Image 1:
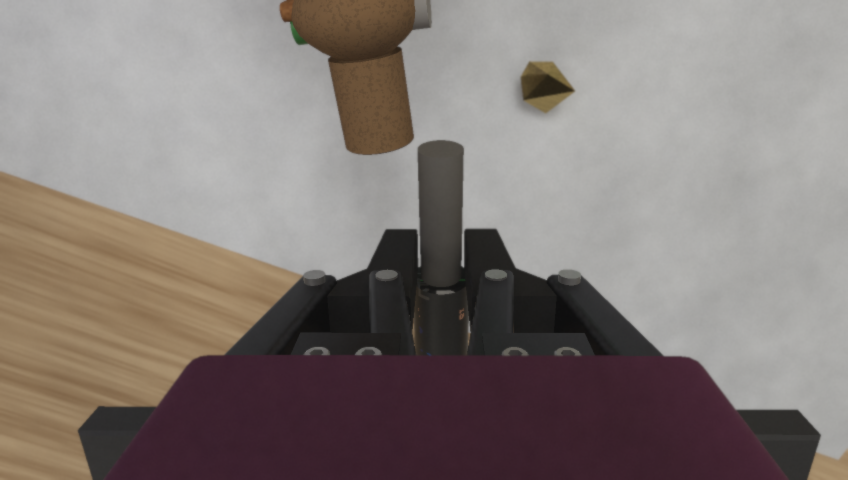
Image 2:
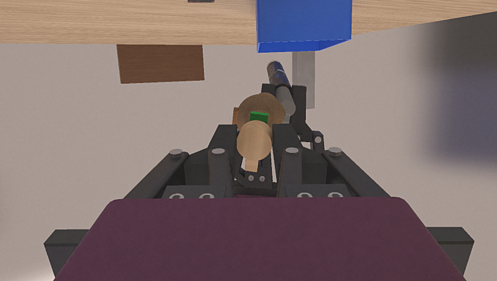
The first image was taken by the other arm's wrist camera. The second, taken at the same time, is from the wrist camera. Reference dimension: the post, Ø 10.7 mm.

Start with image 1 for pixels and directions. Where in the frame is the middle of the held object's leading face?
[380, 142]
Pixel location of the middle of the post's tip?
[440, 148]
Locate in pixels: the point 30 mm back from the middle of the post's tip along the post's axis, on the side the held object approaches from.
[440, 9]
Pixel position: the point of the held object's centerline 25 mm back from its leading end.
[360, 30]
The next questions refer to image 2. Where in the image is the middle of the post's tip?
[287, 108]
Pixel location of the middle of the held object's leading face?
[264, 105]
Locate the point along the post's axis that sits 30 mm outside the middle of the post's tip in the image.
[292, 125]
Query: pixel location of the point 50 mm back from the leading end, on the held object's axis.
[257, 132]
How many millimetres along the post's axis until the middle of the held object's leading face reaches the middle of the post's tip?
1 mm
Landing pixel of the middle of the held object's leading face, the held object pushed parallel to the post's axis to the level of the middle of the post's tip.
[264, 104]
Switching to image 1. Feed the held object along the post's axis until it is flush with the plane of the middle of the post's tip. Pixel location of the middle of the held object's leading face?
[380, 146]
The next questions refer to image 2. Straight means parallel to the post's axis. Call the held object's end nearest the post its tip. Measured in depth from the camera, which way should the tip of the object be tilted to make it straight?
Toward the camera
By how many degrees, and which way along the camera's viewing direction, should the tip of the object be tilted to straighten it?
3° toward the camera
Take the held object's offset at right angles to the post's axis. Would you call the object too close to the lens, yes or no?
Yes
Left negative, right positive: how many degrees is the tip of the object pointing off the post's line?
5°
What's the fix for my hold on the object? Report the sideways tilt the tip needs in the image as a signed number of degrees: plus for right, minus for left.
-5°
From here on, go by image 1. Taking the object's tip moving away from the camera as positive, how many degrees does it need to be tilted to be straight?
2°
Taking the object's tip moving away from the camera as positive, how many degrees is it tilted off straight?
-2°
